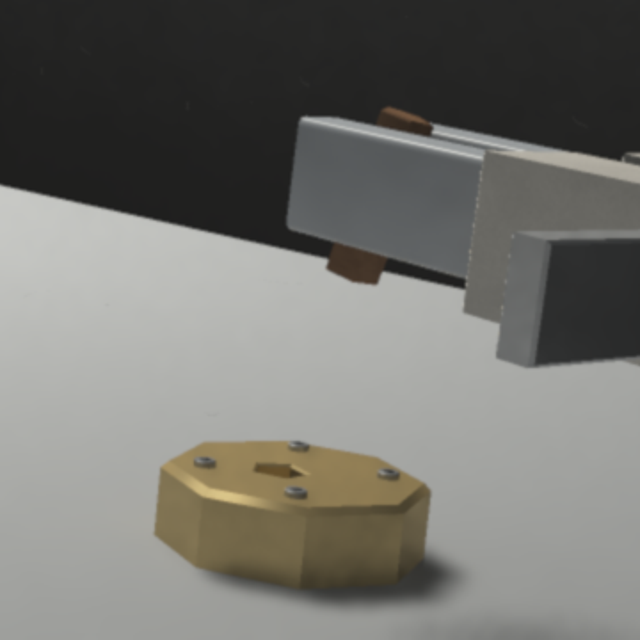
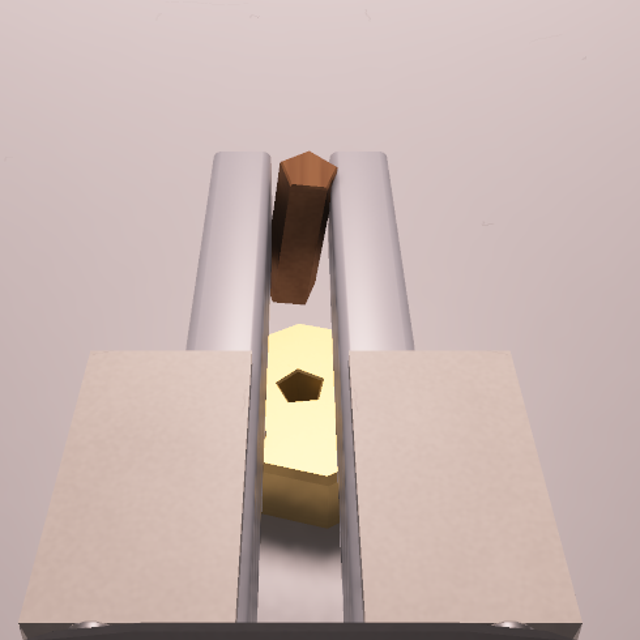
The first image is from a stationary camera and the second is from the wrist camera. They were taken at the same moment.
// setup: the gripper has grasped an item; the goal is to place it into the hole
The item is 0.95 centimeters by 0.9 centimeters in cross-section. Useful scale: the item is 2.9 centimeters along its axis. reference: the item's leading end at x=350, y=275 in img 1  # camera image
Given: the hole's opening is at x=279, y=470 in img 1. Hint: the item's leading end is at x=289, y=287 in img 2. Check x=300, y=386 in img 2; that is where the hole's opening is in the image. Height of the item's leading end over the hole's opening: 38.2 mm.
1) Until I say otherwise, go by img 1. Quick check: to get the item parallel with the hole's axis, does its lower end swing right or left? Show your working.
Lower end at x=350, y=275
20 mm back along its center line: x=388, y=166
If it were straight, that would be at x=362, y=159
The difference has a component of 26.9 px right
At about 5.92 px/mm, that's 26.9 / 5.92 = 4.5 mm
Its top leans asin(4.5 / 20) = 13° that way, so its lower end points left
Final answer: Right
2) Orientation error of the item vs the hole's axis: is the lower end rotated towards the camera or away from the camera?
Away
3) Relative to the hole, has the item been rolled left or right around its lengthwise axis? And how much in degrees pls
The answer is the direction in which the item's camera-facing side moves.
Left, 7°
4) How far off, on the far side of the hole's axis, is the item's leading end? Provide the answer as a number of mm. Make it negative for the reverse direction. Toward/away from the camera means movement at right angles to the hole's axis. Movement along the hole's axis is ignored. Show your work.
Img 1: lower end at x=350, y=275, hole at x=279, y=470
Img 2: lower end at x=289, y=287, hole at x=300, y=386
Let g be the gap along the axis, d the offset away from img 1's camera, and s the offset to the right in img 1
s ≈ 8.7 mm
In img 1 it looks 34.1 mm out along the axis: 0.97 g + 0.25 d = 34.1
In img 2 it looks -2.0 mm across the axis (right is positive): 0.7 d + 0.72 s = -2.0
Solving: g = 38.2 mm, d = -11.8 mm
Final answer: -11.8
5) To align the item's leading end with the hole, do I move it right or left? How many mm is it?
Left, 8.7 mm
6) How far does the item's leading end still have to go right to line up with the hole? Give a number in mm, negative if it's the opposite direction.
-8.7
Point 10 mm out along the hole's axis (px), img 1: x=285, y=415
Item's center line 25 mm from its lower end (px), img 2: x=306, y=188
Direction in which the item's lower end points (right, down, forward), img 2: [-0.12, 0.71, 0.70]
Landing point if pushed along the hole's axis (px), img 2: x=291, y=436
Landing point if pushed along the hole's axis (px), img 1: x=327, y=492
